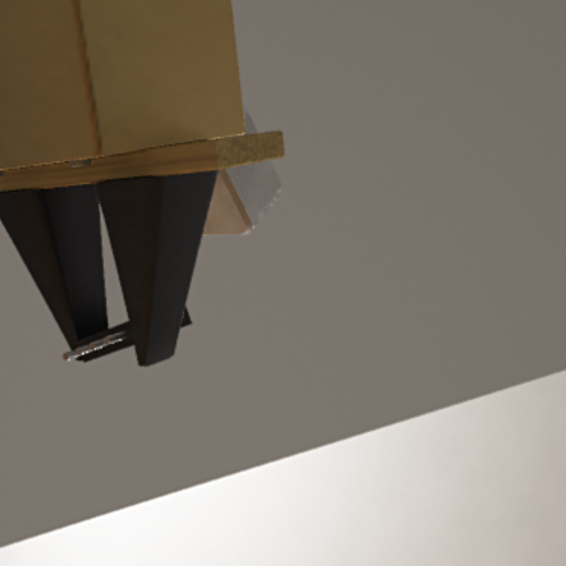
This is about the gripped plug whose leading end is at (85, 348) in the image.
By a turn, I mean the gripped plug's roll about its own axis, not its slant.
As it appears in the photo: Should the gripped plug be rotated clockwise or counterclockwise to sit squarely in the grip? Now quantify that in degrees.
clockwise, 16°
